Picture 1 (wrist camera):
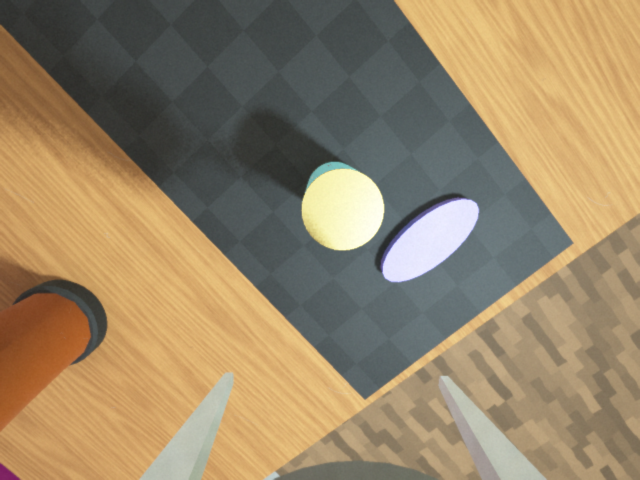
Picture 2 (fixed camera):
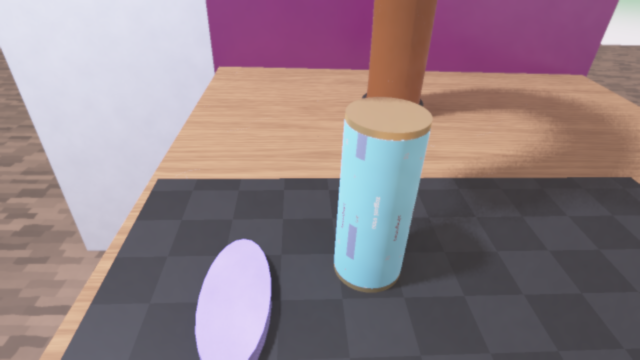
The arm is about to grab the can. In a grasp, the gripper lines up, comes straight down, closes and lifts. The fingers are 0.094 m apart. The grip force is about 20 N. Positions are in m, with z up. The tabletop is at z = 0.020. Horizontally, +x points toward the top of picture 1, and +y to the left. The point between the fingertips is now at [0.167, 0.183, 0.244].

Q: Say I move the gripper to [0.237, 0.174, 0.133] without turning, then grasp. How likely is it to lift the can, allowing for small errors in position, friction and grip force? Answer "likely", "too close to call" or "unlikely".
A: likely

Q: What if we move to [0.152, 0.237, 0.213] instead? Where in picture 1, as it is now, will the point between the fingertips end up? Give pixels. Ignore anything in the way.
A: [235, 369]

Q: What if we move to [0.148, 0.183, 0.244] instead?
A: [336, 414]

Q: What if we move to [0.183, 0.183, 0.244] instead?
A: [336, 347]

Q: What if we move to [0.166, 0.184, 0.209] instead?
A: [331, 342]
